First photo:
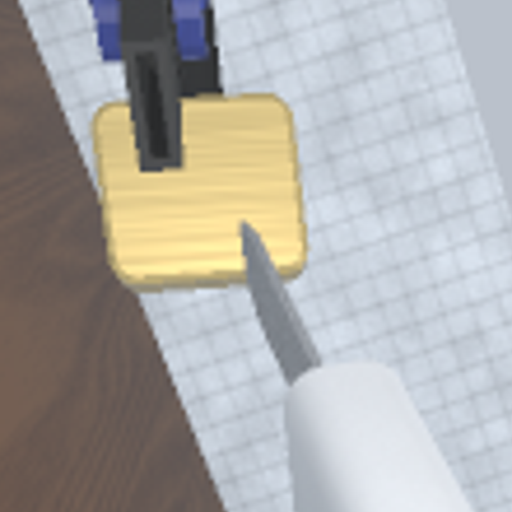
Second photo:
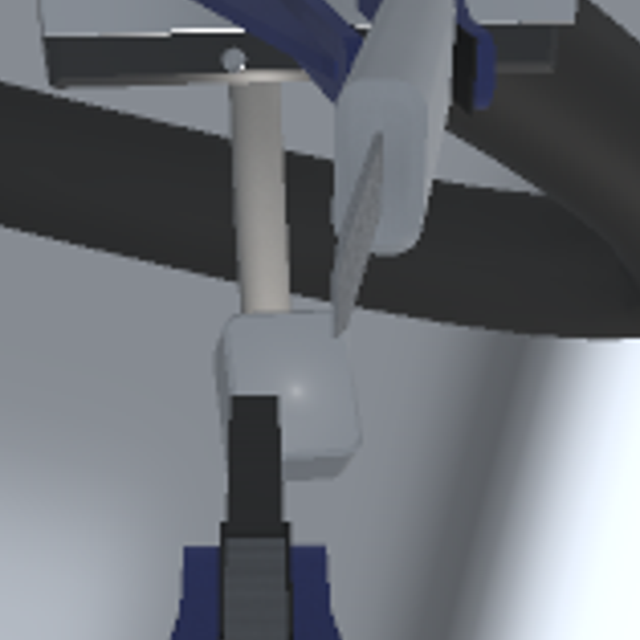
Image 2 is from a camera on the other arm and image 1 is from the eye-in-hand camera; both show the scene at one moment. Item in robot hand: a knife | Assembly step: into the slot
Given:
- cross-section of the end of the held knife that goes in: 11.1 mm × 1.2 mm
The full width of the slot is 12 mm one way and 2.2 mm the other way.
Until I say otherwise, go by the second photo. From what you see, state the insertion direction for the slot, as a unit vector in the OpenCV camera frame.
[0.02, 0.52, -0.85]
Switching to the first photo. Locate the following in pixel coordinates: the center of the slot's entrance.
(152, 107)
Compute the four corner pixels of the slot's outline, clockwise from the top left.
(134, 55), (153, 54), (169, 158), (150, 159)
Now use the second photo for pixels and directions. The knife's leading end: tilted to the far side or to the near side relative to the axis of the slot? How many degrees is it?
0°
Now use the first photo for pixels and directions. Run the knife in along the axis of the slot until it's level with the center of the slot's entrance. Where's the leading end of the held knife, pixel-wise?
(242, 224)
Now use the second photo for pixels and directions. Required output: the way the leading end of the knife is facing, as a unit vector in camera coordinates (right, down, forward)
[-0.15, 0.53, -0.84]
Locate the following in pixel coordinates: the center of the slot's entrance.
(254, 460)
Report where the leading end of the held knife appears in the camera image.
(334, 307)
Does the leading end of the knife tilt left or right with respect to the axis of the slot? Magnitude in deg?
9° left
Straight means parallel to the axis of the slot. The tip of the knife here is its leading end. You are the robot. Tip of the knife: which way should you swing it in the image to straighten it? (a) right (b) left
a
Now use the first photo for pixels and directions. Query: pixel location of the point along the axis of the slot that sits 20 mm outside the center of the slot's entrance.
(154, 179)
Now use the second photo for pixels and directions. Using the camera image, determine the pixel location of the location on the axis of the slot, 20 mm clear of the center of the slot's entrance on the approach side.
(254, 385)
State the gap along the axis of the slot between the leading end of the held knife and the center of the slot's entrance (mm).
7.0
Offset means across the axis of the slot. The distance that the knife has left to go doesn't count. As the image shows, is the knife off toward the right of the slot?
Yes
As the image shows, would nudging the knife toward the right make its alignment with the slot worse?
Yes
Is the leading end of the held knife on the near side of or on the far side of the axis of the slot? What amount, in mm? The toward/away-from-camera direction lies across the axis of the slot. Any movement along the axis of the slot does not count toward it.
14.2 mm to the near side
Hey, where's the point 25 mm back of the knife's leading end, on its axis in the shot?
(359, 231)
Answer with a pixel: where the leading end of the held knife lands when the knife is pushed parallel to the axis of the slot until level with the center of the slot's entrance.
(337, 331)
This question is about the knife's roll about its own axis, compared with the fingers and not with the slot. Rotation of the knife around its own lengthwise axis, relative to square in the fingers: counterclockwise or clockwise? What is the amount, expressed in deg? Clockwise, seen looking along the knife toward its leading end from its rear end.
0°
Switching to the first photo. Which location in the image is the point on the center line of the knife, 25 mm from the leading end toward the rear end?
(292, 349)
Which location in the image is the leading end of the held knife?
(245, 250)
